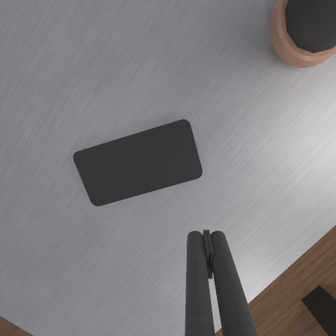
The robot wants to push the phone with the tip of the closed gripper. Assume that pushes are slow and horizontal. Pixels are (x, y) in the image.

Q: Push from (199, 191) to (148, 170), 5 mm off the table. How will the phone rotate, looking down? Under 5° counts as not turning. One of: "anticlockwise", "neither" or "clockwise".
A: anticlockwise
